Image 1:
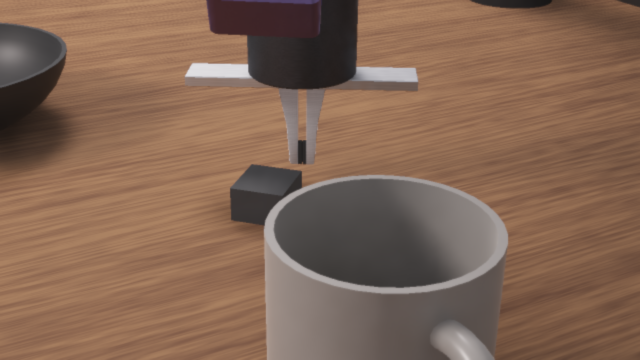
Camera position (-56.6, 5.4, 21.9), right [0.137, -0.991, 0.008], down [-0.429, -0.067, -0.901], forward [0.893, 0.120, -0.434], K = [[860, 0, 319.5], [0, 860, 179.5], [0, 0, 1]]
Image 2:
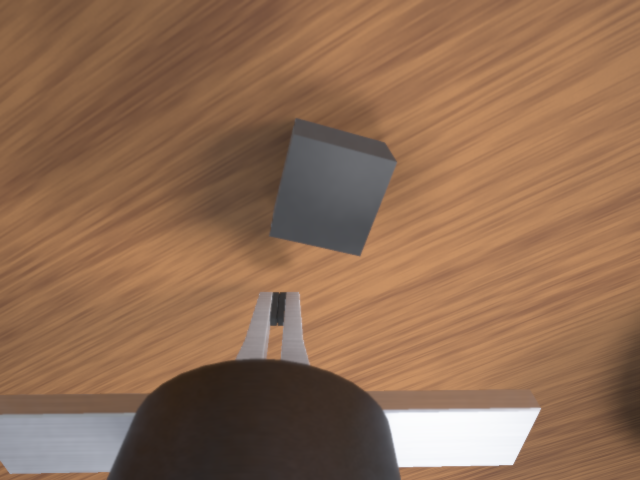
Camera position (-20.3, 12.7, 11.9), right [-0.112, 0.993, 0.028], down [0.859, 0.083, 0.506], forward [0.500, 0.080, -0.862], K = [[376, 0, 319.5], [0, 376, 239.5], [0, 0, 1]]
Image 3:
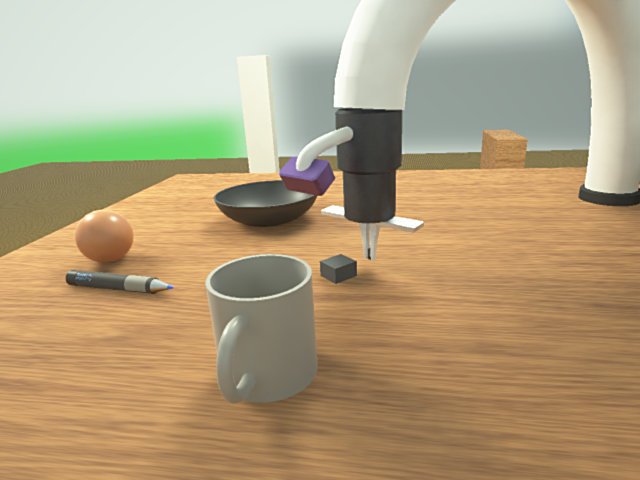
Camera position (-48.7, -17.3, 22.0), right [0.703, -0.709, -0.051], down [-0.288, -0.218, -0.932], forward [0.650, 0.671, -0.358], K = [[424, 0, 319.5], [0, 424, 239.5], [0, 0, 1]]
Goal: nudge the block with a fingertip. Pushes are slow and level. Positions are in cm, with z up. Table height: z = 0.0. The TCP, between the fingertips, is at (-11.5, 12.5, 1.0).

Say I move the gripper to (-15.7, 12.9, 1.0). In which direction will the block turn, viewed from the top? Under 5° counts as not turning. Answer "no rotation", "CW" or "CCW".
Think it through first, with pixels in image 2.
The push goes from (279, 295) to (299, 190).
In image 2, it goes mostly up.
The center of mass is at (328, 188).
The push's line passes left of the center of mass.
Pushing up, left of the center of mass, turns it clockwise.
Answer: CW
